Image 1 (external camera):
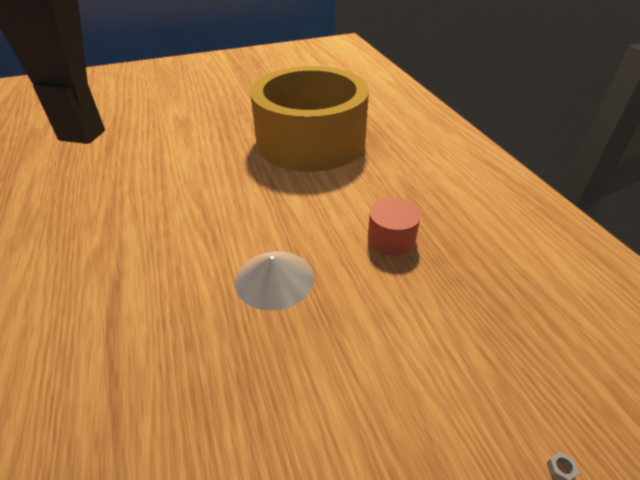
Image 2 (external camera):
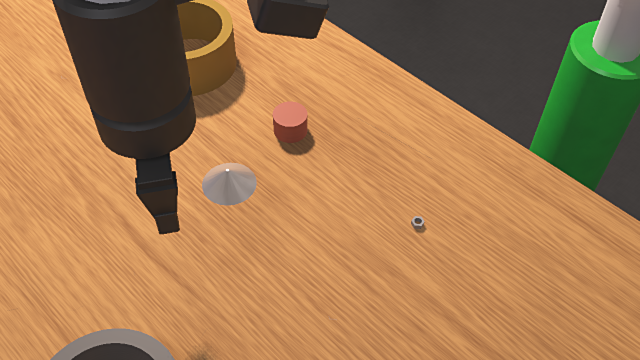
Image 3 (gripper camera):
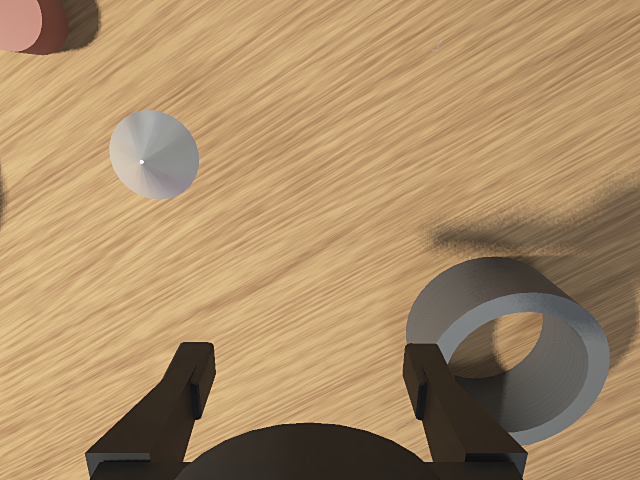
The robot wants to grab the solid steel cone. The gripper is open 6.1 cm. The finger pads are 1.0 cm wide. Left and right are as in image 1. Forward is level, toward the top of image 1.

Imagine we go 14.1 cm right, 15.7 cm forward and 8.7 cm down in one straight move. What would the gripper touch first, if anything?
Nothing
